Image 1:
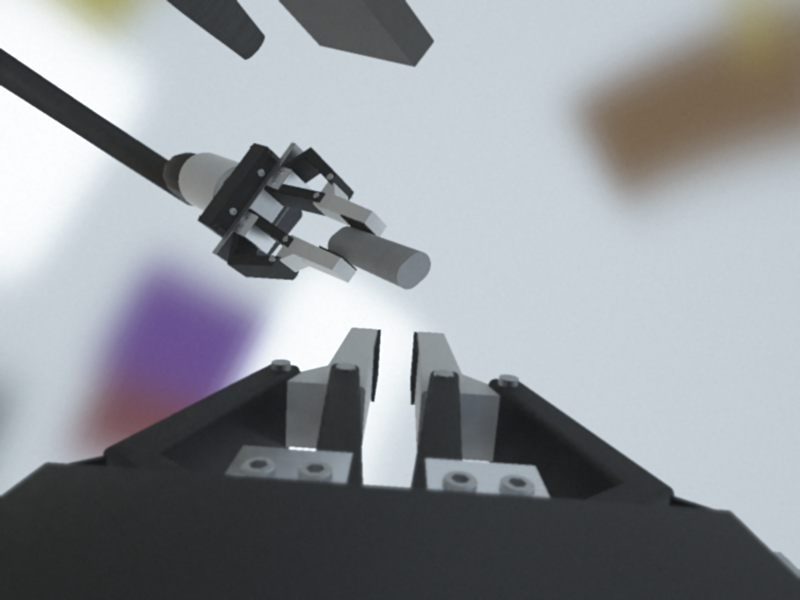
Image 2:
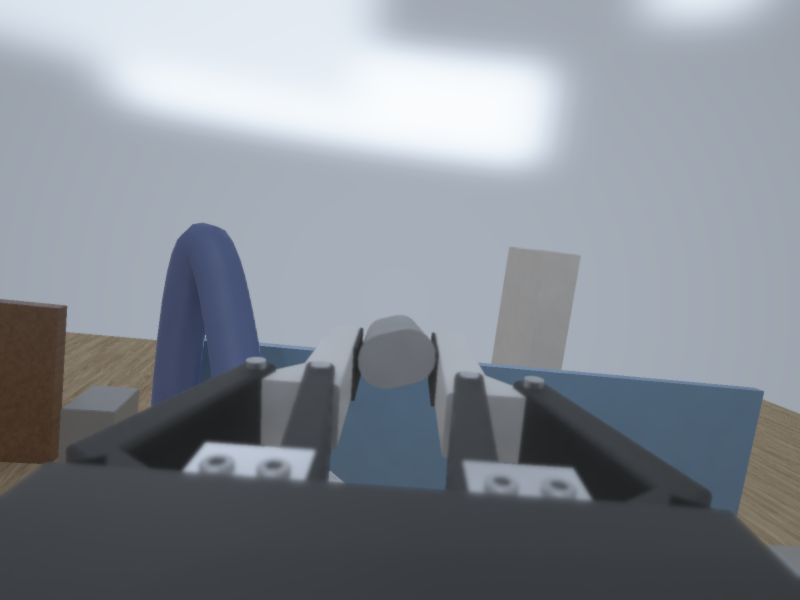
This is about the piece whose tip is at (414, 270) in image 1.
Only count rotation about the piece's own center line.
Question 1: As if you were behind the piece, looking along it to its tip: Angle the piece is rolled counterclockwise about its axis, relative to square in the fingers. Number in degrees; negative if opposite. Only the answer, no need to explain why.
16

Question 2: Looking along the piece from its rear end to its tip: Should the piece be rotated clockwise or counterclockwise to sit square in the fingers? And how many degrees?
16° clockwise

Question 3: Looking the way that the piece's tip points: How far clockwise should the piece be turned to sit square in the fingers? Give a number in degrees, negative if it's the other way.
16
